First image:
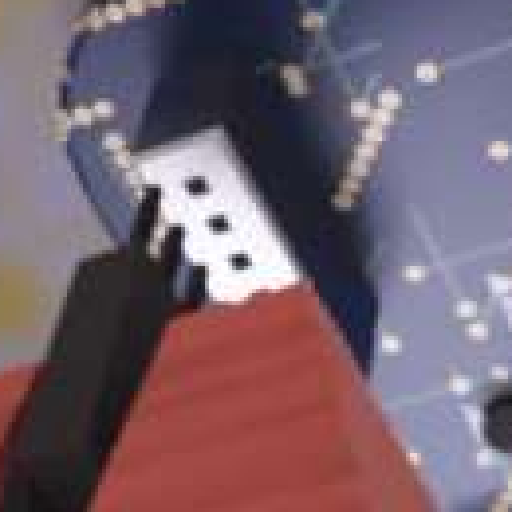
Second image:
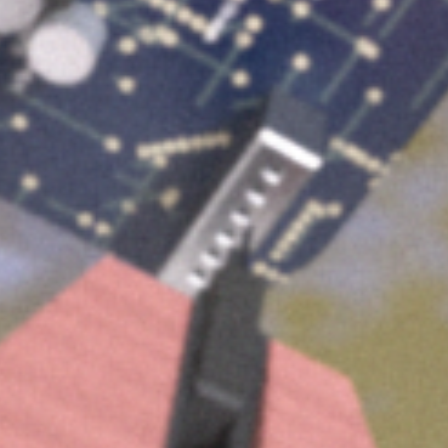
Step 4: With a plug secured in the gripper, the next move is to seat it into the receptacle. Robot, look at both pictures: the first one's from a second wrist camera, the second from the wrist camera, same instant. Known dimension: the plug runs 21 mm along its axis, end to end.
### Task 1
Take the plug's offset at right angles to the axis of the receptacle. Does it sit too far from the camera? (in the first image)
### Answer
No.
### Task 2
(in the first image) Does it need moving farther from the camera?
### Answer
Yes.
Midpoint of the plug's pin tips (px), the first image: (213, 286)
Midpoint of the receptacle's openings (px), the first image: (250, 280)
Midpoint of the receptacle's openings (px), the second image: (235, 225)
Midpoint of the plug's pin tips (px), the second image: (209, 280)
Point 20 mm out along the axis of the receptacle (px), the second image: (196, 387)
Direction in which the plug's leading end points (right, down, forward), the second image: [-0.01, -0.49, 0.87]
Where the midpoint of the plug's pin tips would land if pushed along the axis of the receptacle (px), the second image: (217, 249)
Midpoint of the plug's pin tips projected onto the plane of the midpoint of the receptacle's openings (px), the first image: (225, 236)
